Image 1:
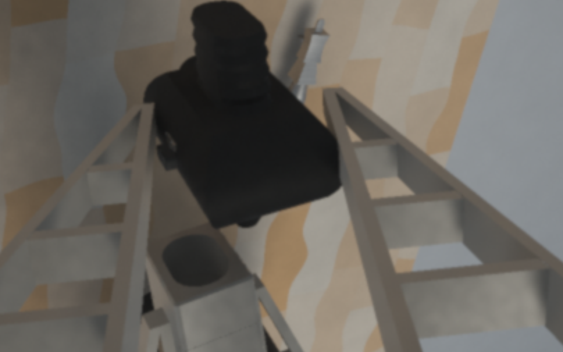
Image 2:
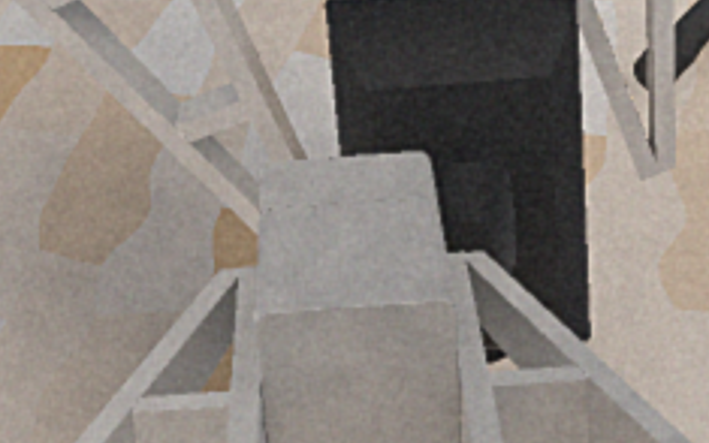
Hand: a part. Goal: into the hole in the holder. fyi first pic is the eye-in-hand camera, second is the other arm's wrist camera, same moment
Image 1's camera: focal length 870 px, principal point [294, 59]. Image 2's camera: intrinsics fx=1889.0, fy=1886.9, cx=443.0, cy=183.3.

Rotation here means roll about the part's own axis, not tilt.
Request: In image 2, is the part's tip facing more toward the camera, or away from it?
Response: Toward

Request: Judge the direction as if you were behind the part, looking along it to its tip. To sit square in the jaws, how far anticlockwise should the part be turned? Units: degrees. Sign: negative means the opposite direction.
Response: -18

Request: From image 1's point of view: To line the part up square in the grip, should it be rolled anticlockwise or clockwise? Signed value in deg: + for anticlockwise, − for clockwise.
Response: -18

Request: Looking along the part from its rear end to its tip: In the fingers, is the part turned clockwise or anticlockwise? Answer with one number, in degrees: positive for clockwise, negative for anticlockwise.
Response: -18
